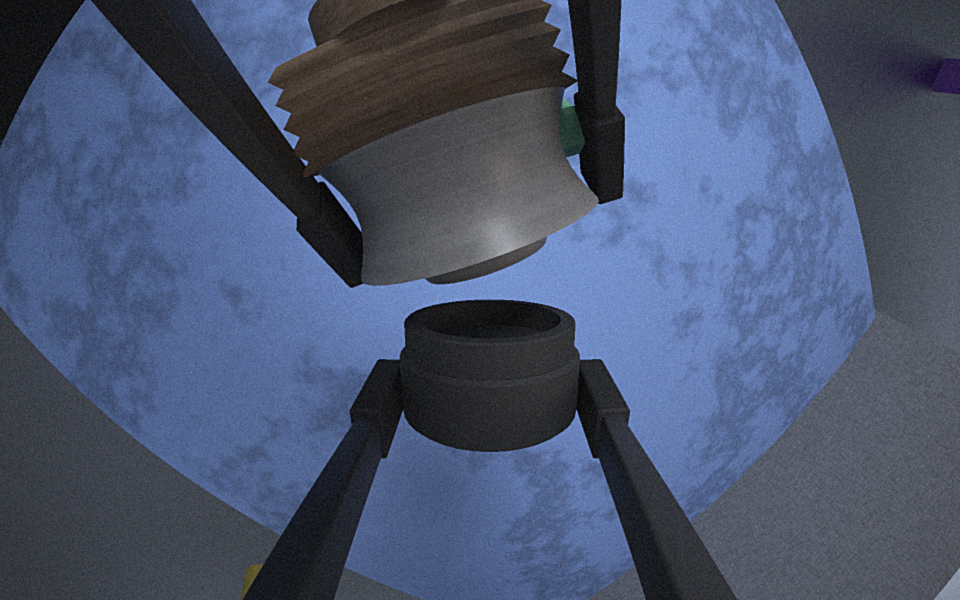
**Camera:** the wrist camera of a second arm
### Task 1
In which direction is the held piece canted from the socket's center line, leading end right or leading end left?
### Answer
Right
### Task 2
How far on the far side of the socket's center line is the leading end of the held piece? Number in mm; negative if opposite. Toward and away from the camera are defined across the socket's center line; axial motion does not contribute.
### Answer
3
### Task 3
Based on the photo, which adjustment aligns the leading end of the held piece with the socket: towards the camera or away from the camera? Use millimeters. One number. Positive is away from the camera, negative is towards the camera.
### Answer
-3
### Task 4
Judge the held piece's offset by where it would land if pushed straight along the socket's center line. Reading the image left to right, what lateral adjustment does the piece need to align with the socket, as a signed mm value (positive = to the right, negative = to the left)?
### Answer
+1 mm
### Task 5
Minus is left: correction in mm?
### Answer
1 mm
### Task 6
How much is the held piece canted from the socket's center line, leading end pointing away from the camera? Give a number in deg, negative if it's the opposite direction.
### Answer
8
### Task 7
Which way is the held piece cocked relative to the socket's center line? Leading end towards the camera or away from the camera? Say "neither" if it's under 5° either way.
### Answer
Away
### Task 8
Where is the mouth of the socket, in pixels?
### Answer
(489, 317)
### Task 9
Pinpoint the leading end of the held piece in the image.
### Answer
(485, 257)
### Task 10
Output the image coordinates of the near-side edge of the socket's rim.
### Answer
(490, 338)
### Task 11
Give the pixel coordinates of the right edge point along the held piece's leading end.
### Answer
(545, 238)
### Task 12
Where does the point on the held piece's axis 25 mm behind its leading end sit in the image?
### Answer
(450, 157)
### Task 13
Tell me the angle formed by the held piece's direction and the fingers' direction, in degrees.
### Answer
41
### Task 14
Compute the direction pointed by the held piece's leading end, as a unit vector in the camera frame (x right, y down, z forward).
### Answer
[0.31, 0.89, 0.33]
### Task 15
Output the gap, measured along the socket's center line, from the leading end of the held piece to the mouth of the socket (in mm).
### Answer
14
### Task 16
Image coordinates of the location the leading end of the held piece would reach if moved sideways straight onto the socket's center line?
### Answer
(489, 259)
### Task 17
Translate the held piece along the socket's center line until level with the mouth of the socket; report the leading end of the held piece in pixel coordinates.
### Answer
(486, 313)
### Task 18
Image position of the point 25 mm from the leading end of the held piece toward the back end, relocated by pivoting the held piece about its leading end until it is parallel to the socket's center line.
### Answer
(485, 151)
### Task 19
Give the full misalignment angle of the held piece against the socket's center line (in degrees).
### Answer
20
